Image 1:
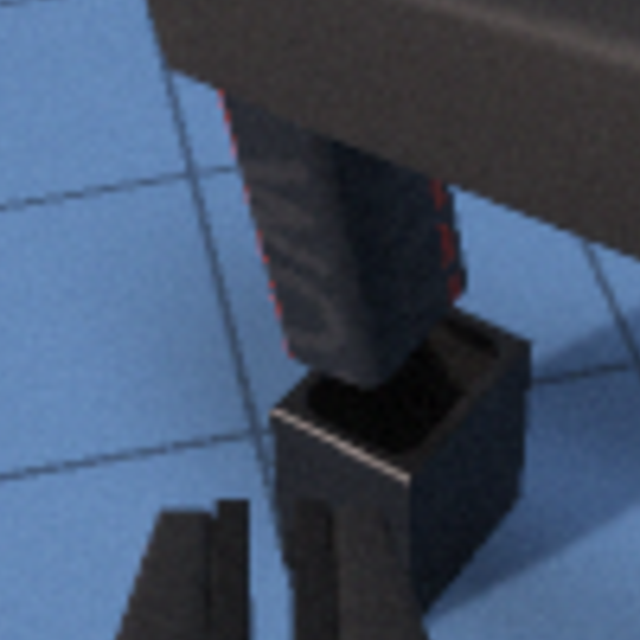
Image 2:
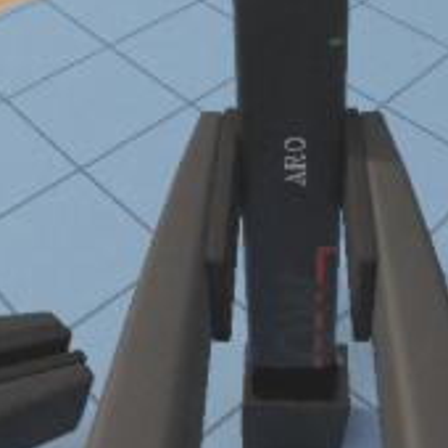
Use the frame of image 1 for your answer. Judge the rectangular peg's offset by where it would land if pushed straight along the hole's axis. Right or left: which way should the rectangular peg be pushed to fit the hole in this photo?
It should be pushed to the right.
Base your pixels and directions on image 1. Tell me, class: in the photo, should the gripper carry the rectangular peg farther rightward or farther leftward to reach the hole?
It should carry it farther rightward.
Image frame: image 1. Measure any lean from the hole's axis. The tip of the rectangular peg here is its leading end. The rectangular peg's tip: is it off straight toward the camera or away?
Toward, by 2.6°.
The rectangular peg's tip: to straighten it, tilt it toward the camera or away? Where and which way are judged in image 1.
Away, by 2.6°.
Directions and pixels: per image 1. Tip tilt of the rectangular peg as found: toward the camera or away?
As found, the tip is tilted 2.6° toward the camera.
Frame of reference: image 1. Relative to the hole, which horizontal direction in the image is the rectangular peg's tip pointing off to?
Right
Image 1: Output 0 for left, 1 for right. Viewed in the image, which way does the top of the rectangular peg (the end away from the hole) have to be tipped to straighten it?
1
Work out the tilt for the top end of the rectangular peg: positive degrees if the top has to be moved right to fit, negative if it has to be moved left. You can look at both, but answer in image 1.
+8.5°
